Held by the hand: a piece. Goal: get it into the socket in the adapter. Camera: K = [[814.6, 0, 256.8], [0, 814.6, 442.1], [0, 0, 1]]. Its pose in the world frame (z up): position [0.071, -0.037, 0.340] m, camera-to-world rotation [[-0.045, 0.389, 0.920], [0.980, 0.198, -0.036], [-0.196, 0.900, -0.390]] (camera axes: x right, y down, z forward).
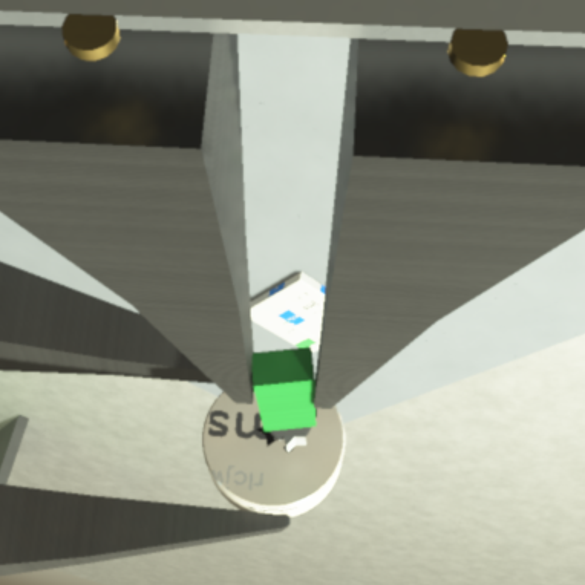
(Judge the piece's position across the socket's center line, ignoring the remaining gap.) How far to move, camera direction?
4.7 mm away from the camera.

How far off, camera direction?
4.7 mm too close to the camera.

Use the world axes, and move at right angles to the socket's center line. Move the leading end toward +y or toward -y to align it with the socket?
-y

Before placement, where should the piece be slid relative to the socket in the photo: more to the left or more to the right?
It should be slid more to the left.

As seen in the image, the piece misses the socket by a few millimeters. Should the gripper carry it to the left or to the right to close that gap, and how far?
To the left, 4.9 mm

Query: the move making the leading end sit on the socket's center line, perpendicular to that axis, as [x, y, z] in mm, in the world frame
[-0.2, -5.7, -3.7]

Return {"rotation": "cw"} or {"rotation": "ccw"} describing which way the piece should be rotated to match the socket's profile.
{"rotation": "cw"}

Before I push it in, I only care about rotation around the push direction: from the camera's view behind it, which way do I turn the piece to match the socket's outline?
Clockwise

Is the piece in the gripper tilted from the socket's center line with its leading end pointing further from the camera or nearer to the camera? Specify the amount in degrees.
1° further

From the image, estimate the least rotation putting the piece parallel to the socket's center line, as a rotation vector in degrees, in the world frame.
[0, -2, -2]

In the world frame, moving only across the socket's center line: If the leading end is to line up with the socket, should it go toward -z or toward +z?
-z
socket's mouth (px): (274, 430)
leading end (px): (291, 436)
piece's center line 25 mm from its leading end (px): (288, 410)
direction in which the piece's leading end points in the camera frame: [0.07, 0.25, 0.96]
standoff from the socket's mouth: 0.0096 m
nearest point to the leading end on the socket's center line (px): (273, 420)
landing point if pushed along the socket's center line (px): (291, 446)
